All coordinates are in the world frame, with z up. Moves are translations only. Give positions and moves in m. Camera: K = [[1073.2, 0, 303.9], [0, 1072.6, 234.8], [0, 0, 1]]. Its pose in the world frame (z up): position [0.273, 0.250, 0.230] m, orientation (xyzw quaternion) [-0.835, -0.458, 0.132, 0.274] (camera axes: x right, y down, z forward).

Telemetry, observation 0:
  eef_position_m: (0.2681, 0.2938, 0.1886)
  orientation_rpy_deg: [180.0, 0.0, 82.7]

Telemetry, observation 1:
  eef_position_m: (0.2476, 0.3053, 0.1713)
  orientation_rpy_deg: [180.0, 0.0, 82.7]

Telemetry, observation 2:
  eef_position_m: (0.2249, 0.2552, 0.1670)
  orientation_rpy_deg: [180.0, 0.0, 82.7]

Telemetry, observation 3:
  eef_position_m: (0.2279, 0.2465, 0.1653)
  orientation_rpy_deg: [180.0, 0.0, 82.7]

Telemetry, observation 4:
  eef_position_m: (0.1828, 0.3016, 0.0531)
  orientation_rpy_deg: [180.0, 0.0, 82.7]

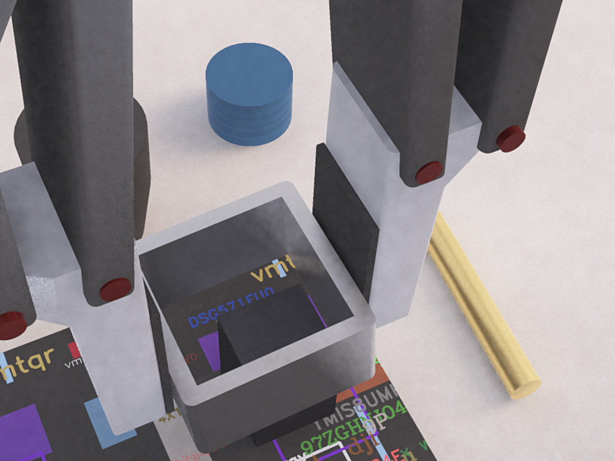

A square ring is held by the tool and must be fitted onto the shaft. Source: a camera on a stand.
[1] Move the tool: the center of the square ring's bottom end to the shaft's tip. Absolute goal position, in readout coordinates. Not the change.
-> (0.1833, 0.3075, 0.0502)

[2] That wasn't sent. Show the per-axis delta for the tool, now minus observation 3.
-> (-0.0451, 0.0551, -0.1122)

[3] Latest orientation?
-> [180.0, 0.0, 82.7]
